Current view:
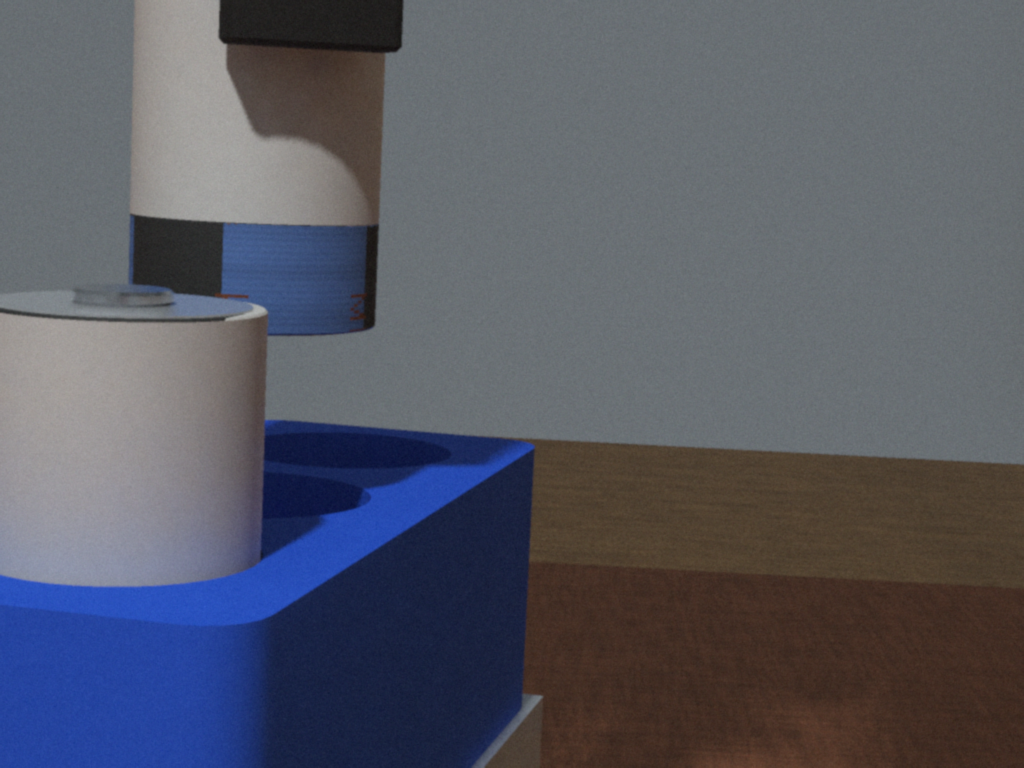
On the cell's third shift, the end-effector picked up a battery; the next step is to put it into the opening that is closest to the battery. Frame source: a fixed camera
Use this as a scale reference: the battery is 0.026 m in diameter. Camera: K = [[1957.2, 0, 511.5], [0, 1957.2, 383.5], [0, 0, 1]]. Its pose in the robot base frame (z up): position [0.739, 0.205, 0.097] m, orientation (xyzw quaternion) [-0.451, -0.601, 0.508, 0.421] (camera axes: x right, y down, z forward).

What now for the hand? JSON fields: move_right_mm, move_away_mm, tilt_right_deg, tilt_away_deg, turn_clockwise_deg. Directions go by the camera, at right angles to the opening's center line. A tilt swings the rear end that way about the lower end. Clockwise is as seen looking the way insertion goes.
{"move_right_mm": 0.0, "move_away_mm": 0.0, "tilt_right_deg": 0, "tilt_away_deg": 0, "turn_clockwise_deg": 0}
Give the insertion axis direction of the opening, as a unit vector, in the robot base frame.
[0.00, 0.00, -1.00]
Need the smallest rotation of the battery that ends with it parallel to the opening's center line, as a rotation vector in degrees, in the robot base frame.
[0, 0, 0]
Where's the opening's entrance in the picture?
(247, 493)
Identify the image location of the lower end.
(252, 323)
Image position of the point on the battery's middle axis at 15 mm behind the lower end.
(256, 181)
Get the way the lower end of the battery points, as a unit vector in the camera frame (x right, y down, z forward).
[-0.05, 0.99, 0.13]
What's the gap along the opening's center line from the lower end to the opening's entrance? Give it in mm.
18 mm
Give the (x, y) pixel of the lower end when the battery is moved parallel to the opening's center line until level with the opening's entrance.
(247, 493)
